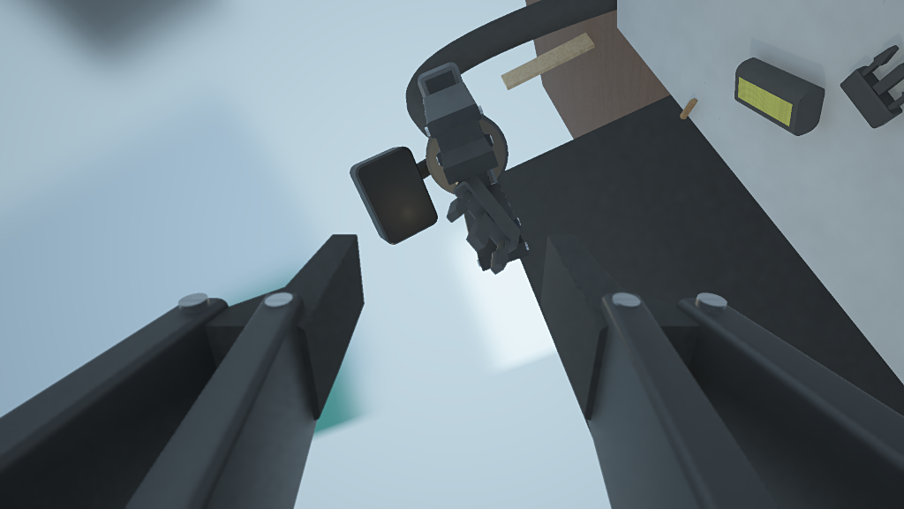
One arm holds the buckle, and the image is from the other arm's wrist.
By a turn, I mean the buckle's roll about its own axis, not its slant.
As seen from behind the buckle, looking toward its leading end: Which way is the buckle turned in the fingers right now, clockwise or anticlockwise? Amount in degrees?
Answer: clockwise, 19°
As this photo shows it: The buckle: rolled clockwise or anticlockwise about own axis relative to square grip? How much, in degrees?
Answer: anticlockwise, 19°
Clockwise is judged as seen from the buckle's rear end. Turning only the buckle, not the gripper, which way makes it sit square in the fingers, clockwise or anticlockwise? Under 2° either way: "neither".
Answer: anticlockwise
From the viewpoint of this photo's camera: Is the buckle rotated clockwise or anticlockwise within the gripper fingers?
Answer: anticlockwise
